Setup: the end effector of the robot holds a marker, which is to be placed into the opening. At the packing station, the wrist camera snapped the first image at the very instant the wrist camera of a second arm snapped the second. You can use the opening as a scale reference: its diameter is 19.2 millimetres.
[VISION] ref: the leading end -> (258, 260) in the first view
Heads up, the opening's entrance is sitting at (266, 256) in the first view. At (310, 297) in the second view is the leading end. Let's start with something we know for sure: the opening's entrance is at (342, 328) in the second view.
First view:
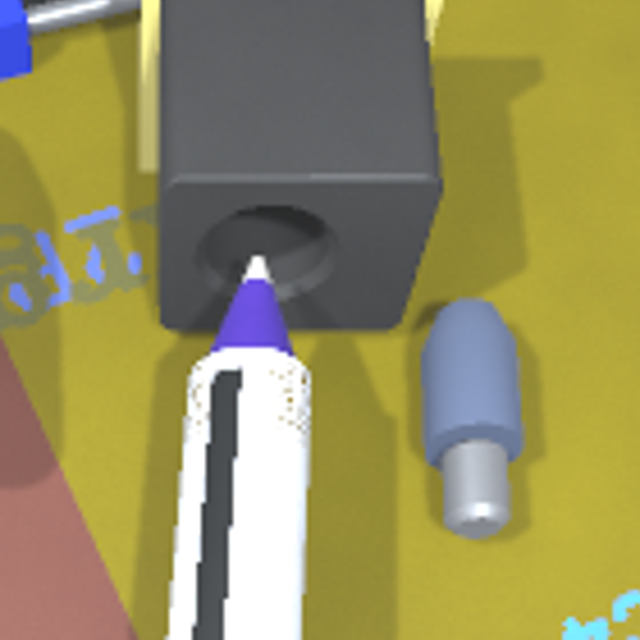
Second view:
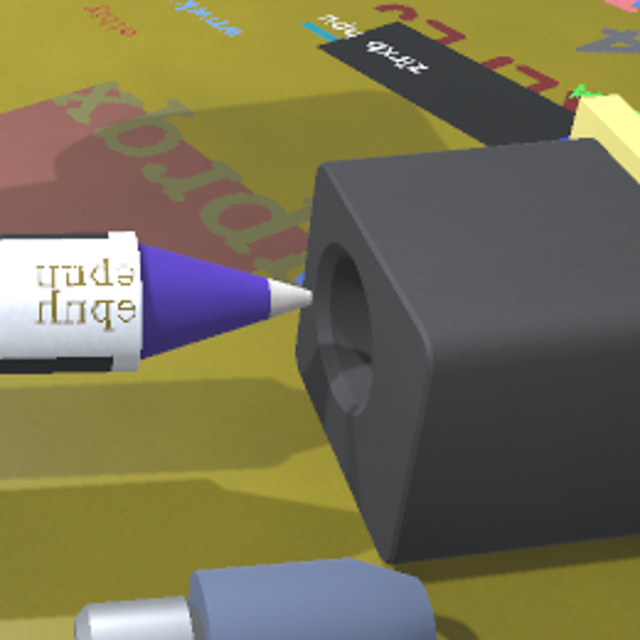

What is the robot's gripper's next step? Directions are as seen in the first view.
Tilt the marker's back end 5° right and 2° farther from the camera, pivoting on its leading end. Shift the marker 1.4 mm right and 4.3 mm farther from the camera. Then slide it straight in.
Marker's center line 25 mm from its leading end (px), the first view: (249, 399)
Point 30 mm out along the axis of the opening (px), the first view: (274, 424)
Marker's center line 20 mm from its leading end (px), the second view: (154, 301)
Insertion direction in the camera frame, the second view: [0.99, -0.10, 0.08]
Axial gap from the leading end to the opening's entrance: 4.1 mm
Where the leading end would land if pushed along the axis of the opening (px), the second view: (341, 294)
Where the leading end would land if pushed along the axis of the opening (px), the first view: (257, 238)
